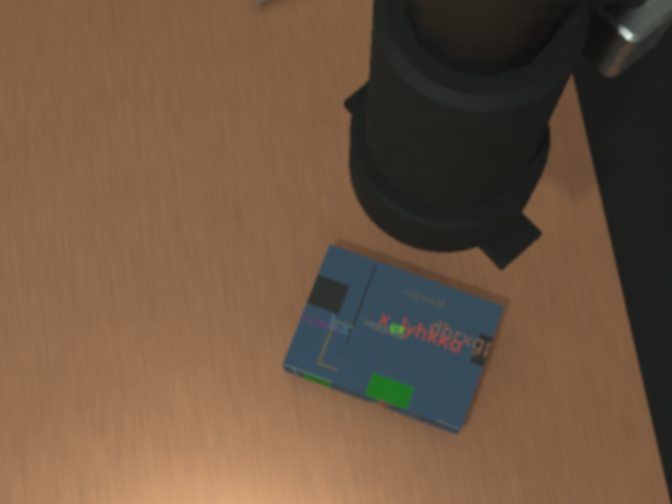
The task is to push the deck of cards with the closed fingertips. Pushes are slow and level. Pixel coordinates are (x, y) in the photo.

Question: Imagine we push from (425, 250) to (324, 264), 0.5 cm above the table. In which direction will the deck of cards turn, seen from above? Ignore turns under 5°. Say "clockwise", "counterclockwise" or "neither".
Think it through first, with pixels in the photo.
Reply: In the photo, it goes mostly left.
The center of mass is at (393, 339).
The push's line passes above the center of mass.
Pushing left, above the center of mass, turns it counterclockwise.
Answer: counterclockwise
